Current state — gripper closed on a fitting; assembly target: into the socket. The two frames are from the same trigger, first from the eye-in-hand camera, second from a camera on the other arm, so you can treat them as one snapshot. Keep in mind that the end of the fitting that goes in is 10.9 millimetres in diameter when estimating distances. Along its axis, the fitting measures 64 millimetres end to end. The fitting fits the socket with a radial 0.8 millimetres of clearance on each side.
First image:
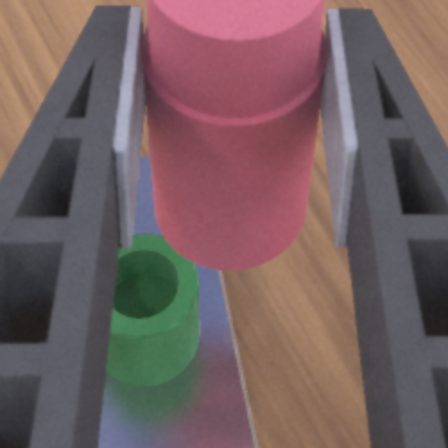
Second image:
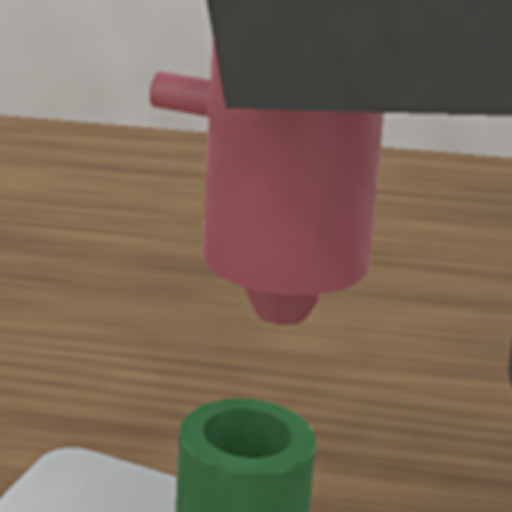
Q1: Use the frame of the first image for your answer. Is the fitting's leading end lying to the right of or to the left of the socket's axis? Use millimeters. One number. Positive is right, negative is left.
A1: 15

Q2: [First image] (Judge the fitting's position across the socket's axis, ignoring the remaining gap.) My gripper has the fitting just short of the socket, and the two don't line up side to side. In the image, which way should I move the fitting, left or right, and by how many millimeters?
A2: Left, 15 mm

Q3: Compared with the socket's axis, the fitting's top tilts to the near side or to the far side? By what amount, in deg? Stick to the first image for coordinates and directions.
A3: 0 degrees

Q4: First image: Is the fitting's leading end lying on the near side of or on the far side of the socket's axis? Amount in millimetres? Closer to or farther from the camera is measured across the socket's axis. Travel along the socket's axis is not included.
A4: 3 mm to the far side
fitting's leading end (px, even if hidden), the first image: (230, 227)
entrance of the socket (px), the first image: (141, 283)
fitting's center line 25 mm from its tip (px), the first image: (232, 145)
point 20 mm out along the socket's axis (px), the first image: (135, 227)
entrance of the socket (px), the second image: (247, 432)
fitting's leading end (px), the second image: (281, 312)
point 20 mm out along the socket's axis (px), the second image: (257, 304)
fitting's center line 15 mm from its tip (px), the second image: (288, 218)
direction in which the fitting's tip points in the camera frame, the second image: [-0.02, 0.94, 0.35]
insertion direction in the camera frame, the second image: [-0.03, 0.94, 0.35]
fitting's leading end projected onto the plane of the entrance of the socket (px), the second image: (275, 380)
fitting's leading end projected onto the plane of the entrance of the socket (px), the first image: (229, 259)
